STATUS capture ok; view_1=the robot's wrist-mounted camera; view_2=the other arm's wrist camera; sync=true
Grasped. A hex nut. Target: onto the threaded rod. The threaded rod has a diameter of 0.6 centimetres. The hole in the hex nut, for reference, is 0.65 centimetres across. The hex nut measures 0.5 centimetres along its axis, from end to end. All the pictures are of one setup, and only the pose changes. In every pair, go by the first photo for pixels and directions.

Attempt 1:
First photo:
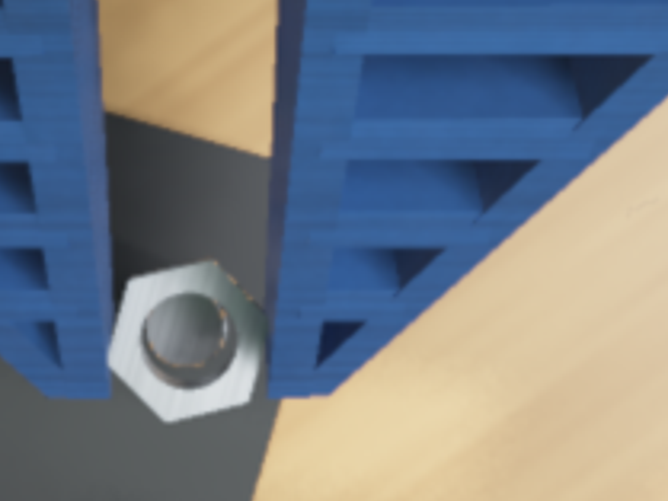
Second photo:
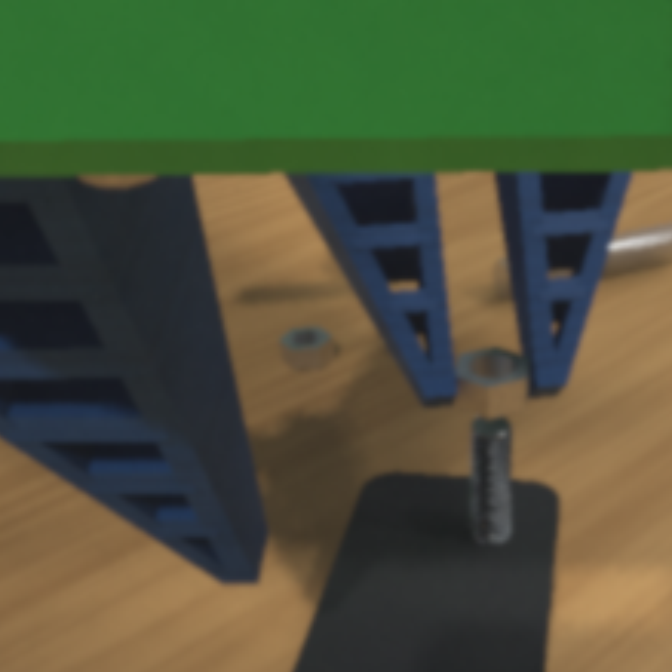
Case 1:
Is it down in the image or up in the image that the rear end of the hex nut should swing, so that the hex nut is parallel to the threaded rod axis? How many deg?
0 degrees
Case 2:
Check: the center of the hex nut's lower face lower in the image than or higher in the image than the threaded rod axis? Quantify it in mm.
0.0 mm
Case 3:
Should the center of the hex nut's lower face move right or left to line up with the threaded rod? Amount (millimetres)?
0.2 mm left
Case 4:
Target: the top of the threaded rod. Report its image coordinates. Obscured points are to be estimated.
(186, 328)
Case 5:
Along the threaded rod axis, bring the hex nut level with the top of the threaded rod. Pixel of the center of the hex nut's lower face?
(188, 328)
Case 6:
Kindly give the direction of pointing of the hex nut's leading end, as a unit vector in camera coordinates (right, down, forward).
[0.01, -0.06, 1.00]

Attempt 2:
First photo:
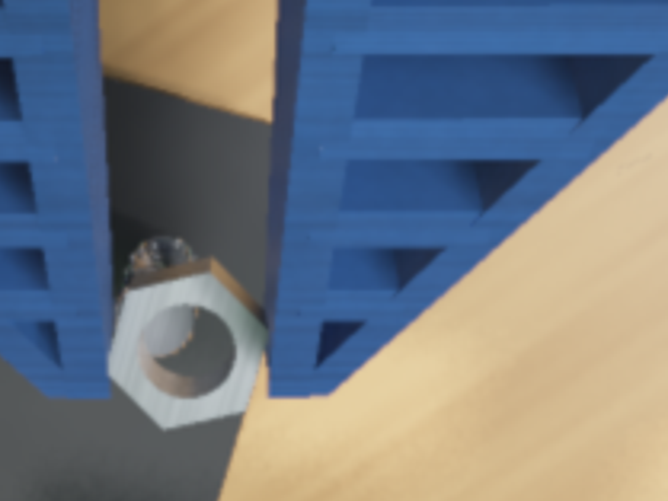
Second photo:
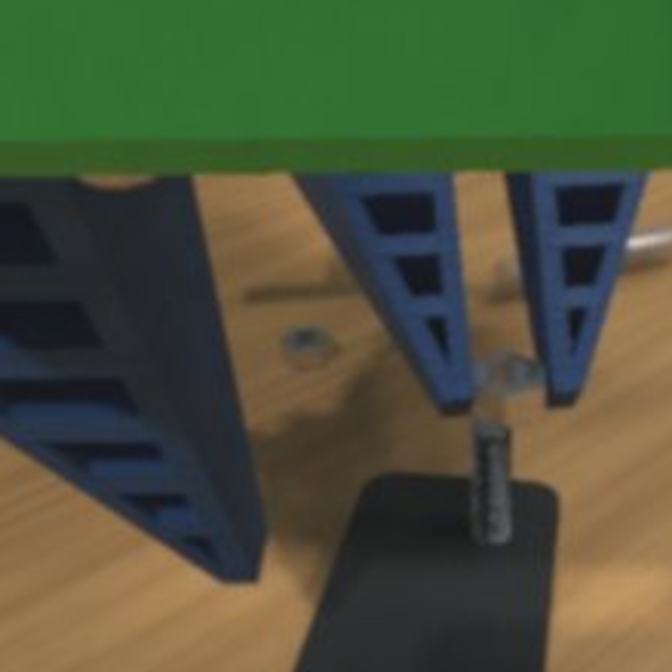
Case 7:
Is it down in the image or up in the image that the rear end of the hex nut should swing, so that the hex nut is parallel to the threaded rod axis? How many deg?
2 degrees up
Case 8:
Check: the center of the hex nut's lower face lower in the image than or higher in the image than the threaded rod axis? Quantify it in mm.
0.2 mm lower
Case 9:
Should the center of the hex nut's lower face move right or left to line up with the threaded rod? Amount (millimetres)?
2.6 mm left
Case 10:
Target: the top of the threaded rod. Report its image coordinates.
(154, 318)
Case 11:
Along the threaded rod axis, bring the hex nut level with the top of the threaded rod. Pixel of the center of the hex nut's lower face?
(190, 322)
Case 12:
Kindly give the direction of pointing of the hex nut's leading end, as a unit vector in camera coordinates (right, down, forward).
[0.05, -0.22, 0.97]

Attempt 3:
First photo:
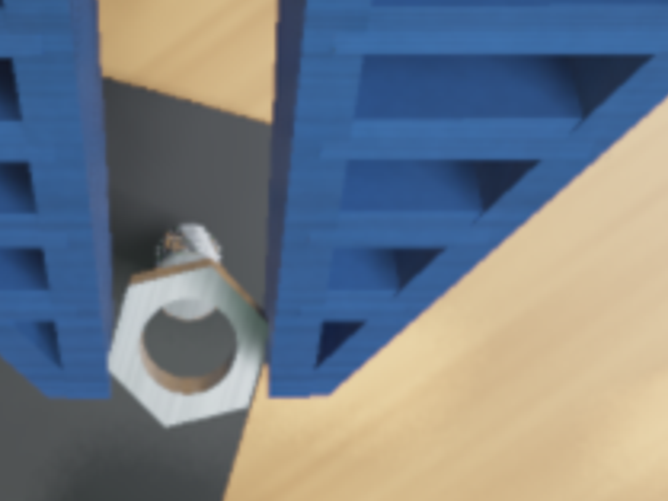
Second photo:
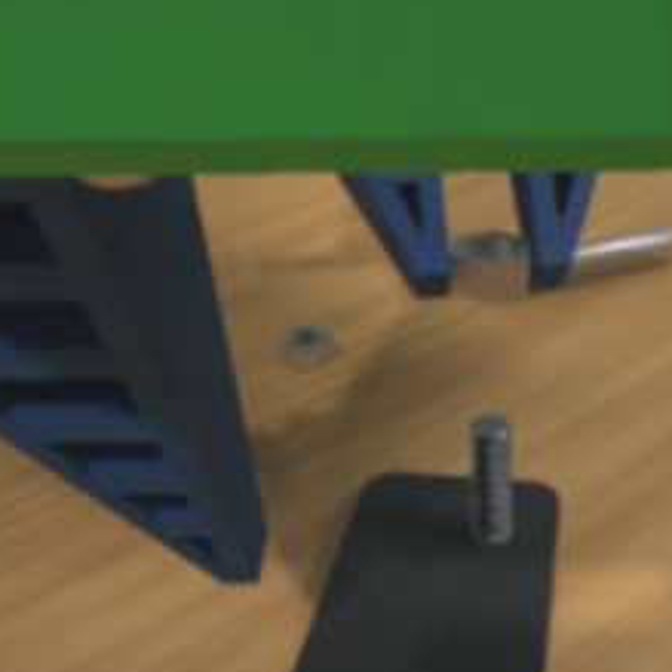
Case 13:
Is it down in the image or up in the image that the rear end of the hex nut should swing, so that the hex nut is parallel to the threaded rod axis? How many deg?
0 degrees
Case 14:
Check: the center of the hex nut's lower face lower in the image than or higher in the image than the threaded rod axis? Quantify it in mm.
0.0 mm
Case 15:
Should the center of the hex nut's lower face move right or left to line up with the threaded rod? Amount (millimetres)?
0.0 mm
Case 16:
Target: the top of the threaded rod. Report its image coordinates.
(188, 286)
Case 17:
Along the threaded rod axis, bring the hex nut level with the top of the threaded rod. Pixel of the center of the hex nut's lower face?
(188, 286)
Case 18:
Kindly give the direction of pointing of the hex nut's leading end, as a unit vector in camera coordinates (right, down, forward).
[0.01, -0.15, 0.99]

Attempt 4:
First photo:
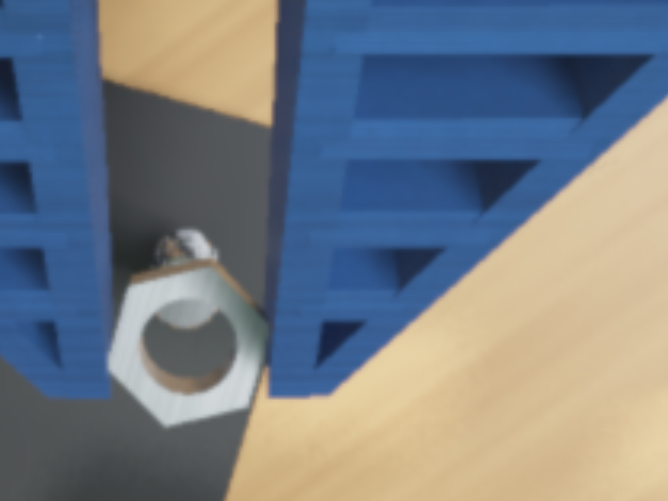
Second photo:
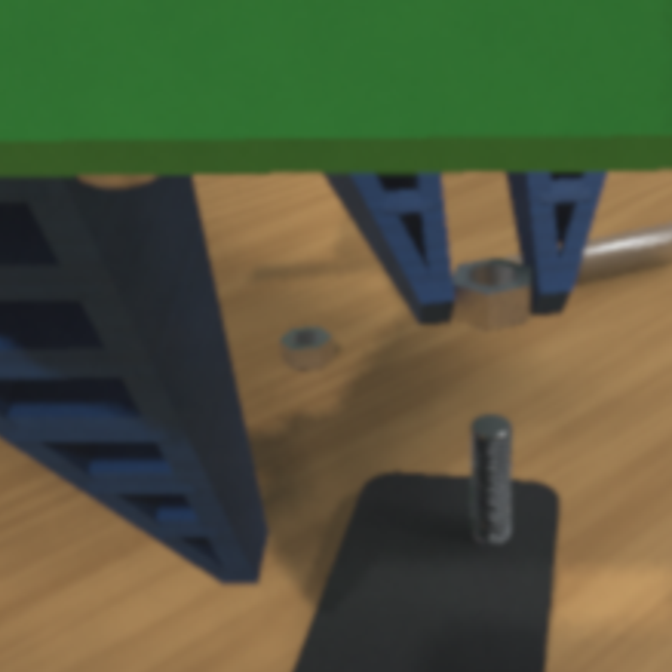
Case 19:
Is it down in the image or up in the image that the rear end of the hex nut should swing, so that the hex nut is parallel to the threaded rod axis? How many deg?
0 degrees
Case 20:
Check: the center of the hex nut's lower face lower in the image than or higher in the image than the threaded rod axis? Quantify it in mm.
0.1 mm lower
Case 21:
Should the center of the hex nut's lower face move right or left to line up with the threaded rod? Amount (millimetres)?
0.2 mm left
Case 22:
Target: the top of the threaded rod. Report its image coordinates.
(185, 293)
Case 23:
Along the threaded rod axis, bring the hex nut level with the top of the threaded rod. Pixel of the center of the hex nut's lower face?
(188, 294)
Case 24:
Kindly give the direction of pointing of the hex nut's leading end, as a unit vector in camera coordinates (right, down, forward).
[0.01, -0.15, 0.99]
